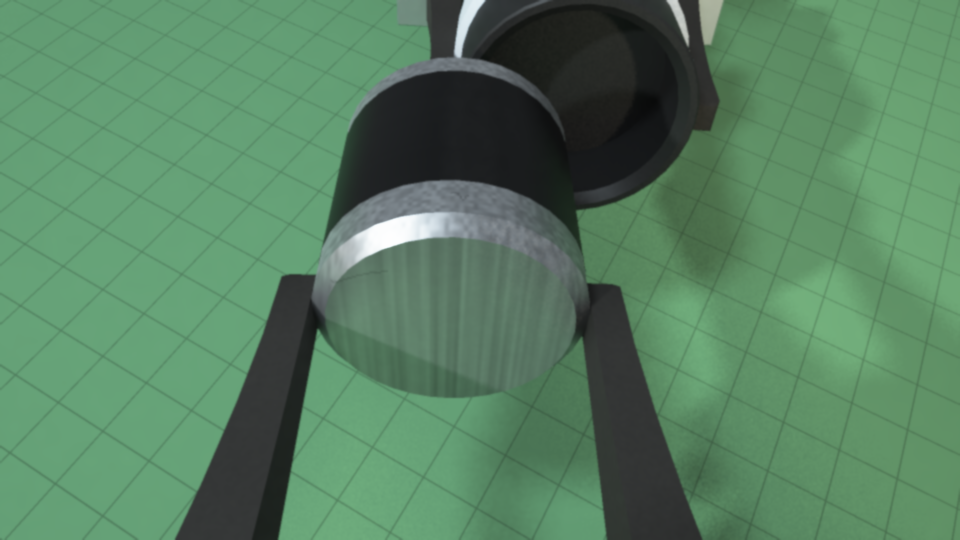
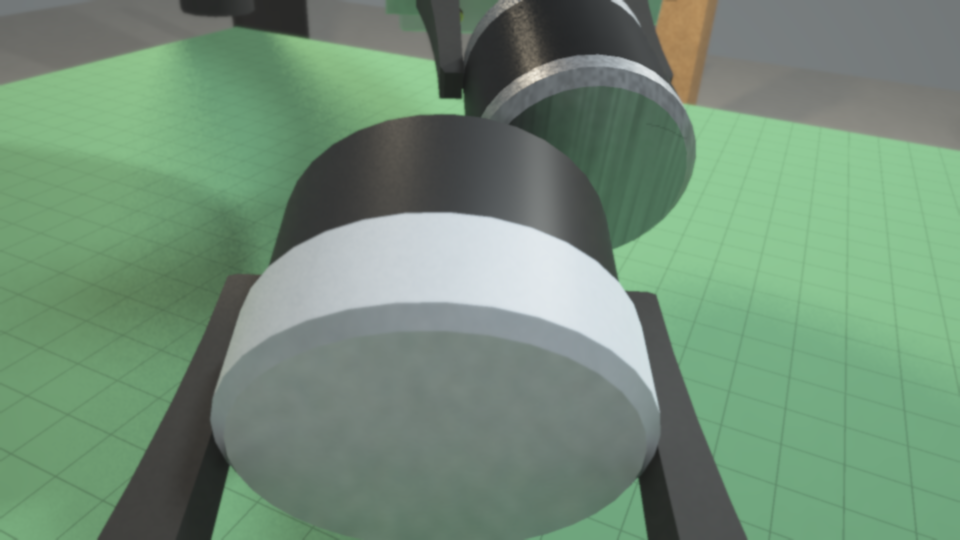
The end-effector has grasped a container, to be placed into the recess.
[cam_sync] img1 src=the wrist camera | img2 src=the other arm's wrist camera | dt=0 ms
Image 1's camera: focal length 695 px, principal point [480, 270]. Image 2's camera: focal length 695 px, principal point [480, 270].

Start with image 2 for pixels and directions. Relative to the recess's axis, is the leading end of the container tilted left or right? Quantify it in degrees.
Right, 3.2 deg
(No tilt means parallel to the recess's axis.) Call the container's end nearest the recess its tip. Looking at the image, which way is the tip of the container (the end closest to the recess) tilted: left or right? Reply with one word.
right
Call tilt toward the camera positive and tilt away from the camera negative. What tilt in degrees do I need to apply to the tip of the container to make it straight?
-2.8°
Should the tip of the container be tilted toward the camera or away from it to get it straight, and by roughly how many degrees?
Away from the camera, 2.8°
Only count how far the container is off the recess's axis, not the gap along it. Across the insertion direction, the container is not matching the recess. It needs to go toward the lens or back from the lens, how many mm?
Toward the lens, 2 mm.
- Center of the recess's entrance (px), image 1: [575, 115]
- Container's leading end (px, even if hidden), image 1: [456, 150]
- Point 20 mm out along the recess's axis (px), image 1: [582, 176]
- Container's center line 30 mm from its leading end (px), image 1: [452, 279]
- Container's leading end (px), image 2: [584, 179]
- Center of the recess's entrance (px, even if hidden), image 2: [446, 249]
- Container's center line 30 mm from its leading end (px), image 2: [558, 88]
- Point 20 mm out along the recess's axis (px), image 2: [450, 164]
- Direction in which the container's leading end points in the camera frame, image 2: [0.05, 0.67, -0.74]
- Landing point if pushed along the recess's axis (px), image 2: [596, 250]
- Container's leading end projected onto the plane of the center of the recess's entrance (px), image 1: [462, 102]
